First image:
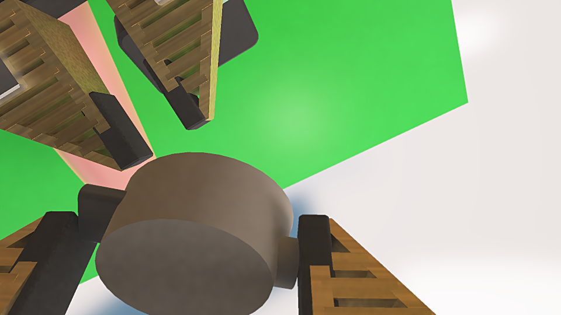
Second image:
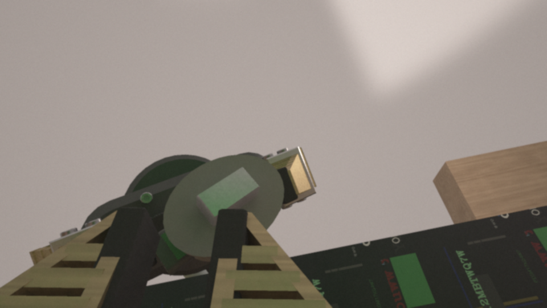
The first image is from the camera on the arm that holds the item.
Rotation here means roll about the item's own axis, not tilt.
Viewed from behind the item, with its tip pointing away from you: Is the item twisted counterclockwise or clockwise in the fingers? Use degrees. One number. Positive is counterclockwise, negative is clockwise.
-12
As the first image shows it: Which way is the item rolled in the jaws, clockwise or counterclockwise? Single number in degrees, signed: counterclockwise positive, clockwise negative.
-12
